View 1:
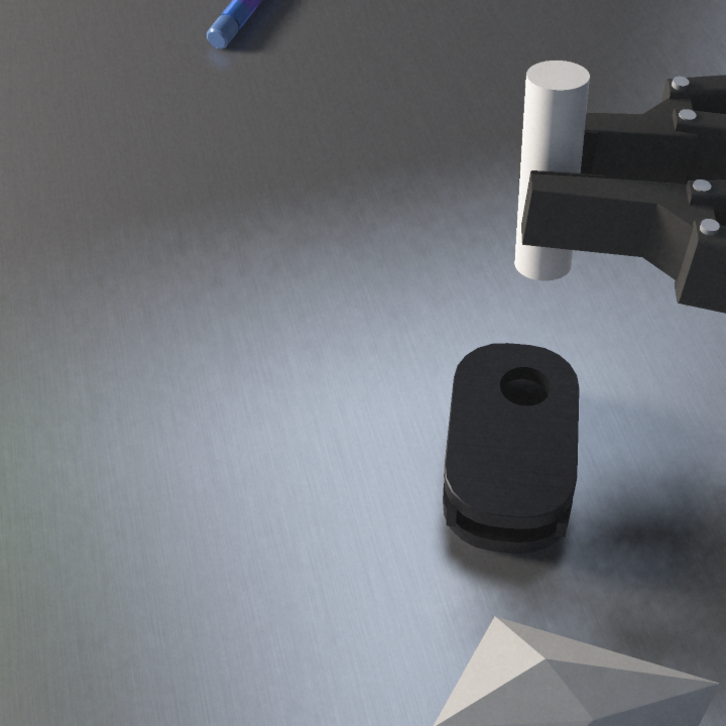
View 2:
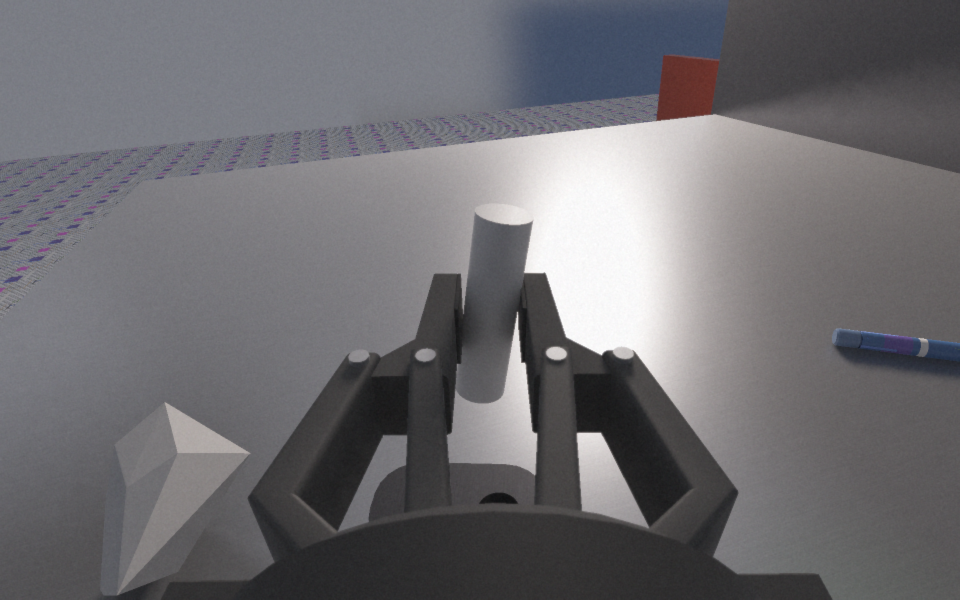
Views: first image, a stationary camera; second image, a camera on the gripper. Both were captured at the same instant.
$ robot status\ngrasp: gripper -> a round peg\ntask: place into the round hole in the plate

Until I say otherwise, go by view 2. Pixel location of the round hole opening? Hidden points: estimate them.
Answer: (498, 509)

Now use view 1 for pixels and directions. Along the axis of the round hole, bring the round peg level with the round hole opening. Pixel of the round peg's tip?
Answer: (526, 395)

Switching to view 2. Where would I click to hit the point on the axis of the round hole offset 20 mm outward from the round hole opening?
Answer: (496, 472)

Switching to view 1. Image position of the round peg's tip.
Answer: (543, 264)

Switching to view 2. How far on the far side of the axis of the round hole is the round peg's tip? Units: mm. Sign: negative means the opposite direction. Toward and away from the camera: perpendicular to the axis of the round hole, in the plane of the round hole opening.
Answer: -0.3

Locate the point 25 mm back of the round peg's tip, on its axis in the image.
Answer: (489, 321)

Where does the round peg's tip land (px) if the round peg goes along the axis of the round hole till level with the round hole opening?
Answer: (488, 510)

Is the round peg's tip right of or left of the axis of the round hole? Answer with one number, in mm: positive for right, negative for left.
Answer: -3.7

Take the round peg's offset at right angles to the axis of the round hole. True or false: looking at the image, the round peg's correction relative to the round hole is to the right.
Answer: True

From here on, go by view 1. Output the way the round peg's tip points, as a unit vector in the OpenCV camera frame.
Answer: [0.03, 0.77, 0.64]

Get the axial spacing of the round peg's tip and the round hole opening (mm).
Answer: 59.5

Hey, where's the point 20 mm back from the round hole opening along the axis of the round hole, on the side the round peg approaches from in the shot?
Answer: (530, 345)

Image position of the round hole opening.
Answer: (525, 386)

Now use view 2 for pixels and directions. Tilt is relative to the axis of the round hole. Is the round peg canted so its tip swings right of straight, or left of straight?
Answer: Left

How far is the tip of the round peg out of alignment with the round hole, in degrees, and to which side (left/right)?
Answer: 10 degrees, left

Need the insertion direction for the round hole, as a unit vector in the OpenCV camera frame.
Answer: [0.05, 0.86, 0.50]

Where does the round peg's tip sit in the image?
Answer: (479, 387)

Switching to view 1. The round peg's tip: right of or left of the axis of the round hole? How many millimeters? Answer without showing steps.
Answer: 0.9 mm right

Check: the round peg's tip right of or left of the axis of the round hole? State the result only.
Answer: right

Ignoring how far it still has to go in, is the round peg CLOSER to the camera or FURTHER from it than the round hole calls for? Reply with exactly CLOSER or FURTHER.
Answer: CLOSER

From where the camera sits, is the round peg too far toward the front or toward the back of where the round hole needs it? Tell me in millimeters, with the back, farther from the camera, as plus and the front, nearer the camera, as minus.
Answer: -3.6 mm
